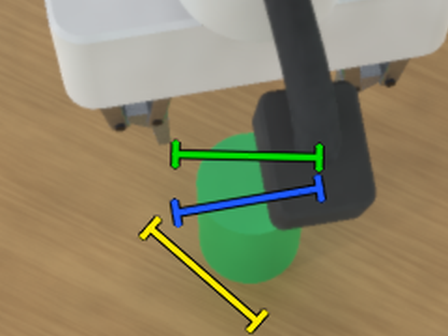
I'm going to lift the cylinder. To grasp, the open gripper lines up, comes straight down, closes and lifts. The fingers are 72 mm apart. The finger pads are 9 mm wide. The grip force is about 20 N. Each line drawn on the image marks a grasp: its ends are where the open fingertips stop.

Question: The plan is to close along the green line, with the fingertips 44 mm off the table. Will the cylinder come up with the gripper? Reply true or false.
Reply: false
